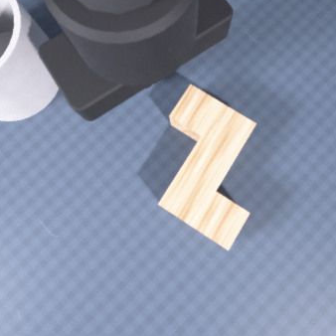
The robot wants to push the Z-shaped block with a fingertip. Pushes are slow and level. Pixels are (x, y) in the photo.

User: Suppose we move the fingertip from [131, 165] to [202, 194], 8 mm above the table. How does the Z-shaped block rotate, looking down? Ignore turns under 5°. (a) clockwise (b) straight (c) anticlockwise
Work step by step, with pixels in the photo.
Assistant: In the photo, it goes mostly right.
The center of mass is at [207, 165].
The push's line passes below the center of mass.
Pushing right, below the center of mass, turns it counterclockwise.
Answer: c
